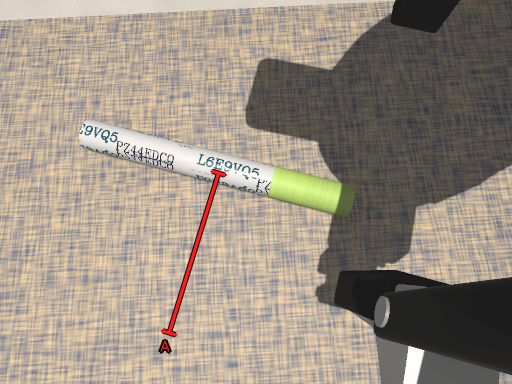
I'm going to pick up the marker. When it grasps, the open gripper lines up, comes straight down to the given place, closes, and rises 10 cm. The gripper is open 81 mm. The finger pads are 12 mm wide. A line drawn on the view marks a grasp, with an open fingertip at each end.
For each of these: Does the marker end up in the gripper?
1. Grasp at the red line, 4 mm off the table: No.
